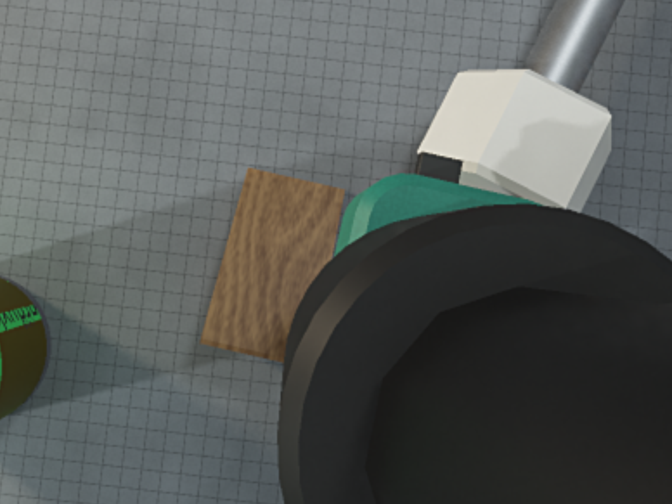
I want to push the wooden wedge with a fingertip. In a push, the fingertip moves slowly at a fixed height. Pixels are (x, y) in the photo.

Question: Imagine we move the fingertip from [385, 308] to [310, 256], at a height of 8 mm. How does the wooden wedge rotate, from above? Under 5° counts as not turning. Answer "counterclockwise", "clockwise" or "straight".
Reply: counterclockwise
